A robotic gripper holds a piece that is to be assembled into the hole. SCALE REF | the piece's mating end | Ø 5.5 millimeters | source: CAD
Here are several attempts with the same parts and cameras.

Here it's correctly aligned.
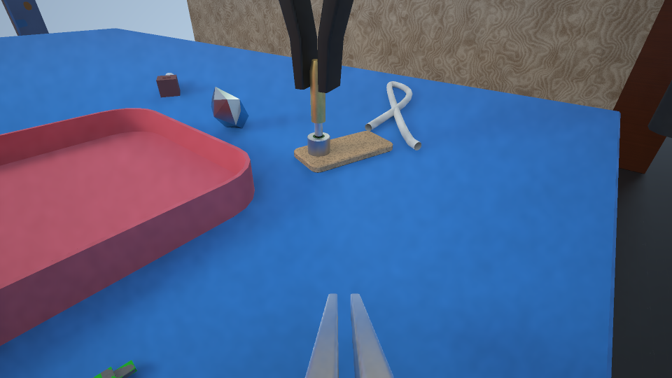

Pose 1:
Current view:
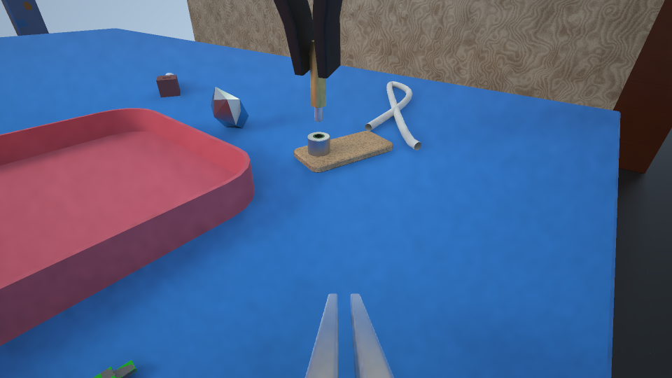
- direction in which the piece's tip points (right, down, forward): [-0.01, 0.85, 0.53]

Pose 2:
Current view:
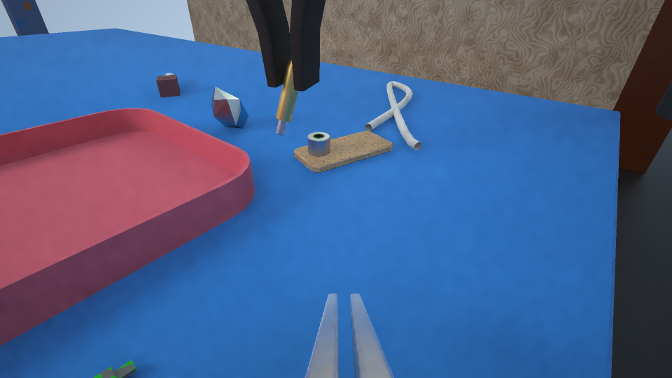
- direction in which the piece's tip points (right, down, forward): [-0.29, 0.82, 0.50]

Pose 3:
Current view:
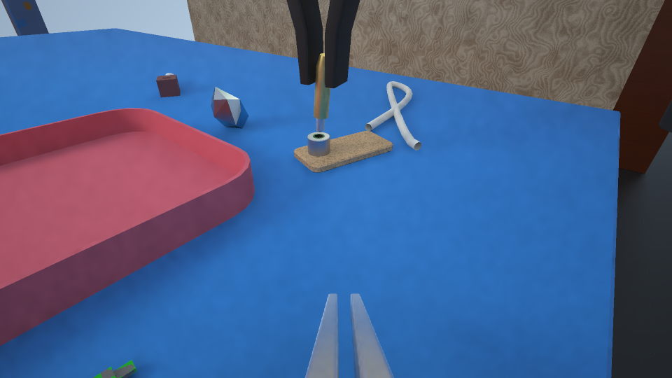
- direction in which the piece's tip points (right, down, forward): [-0.09, 0.79, 0.60]

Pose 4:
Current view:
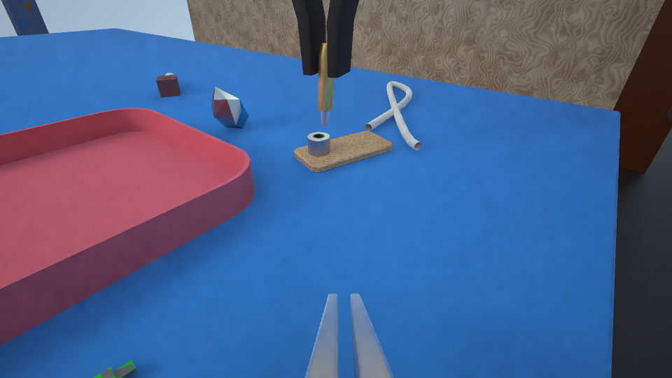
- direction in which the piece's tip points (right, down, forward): [-0.04, 0.84, 0.55]

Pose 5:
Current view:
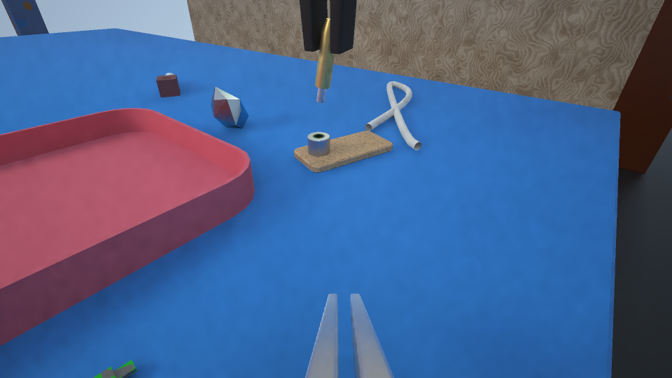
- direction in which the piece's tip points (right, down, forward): [-0.16, 0.80, 0.58]

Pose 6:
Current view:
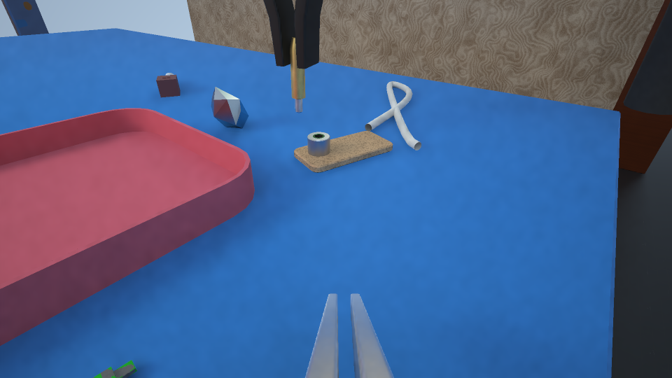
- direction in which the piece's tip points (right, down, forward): [-0.03, 0.86, 0.50]

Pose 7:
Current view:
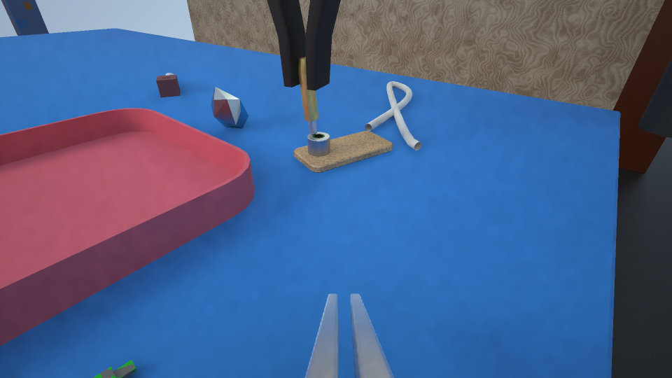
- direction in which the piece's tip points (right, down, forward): [0.08, 0.87, 0.49]
